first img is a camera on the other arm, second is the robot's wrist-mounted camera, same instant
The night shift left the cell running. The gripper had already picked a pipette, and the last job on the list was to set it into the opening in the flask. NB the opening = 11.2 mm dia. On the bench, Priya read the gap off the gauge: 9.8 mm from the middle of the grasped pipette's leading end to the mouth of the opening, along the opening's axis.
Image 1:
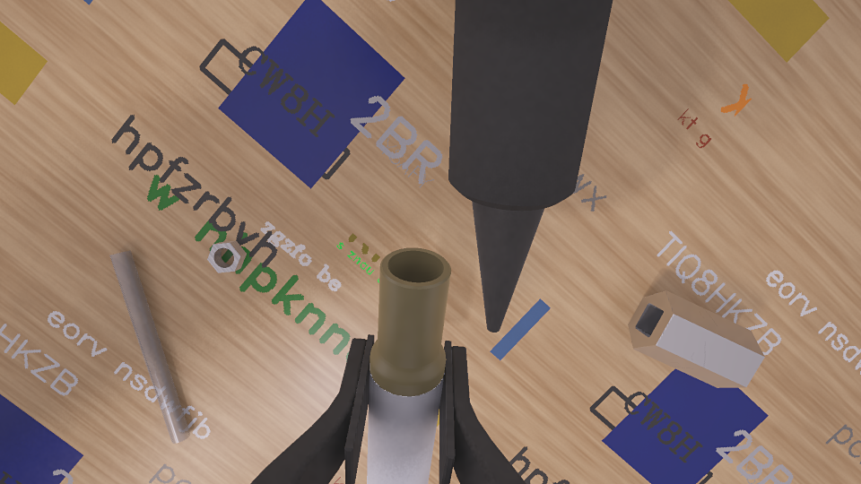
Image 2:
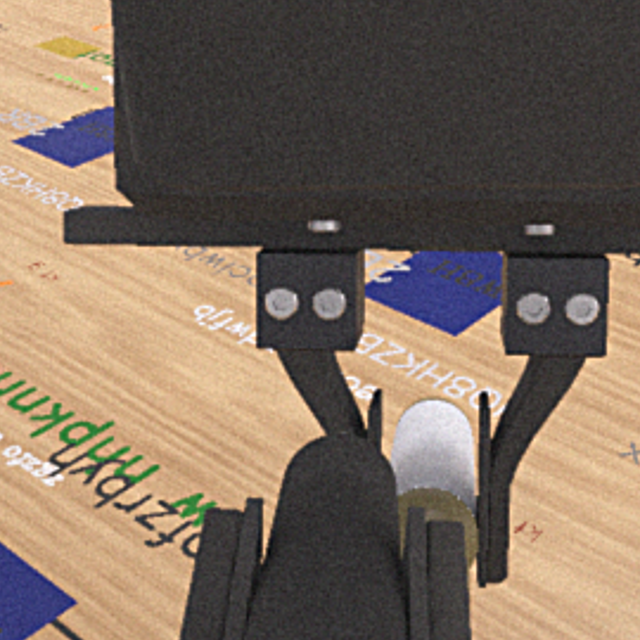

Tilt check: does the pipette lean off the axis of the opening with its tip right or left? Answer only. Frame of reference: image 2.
left

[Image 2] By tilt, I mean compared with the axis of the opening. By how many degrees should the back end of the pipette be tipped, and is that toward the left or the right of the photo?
4°, toward the left.

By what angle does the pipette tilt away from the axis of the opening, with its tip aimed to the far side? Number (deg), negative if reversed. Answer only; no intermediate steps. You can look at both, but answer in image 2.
0

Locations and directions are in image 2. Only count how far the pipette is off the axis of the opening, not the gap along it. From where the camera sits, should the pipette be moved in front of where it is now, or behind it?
behind

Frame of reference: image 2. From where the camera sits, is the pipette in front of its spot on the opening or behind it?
in front

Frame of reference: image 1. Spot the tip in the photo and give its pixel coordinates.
[493, 328]

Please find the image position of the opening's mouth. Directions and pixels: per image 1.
[415, 265]

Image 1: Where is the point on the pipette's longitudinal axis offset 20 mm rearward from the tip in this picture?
[509, 191]

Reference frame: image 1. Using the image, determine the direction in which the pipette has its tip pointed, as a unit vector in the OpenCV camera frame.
[-0.02, 0.86, 0.50]

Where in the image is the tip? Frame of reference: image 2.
[343, 437]

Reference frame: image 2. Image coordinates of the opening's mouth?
[422, 603]

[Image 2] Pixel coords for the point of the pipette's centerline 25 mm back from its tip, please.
[338, 499]

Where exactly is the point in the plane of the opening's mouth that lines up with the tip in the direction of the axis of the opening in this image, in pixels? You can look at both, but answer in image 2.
[350, 419]

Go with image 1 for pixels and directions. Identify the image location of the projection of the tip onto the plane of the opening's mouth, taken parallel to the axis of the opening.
[482, 378]

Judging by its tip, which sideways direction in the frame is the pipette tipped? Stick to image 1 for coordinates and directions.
Right

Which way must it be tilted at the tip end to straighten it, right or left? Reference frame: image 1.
left
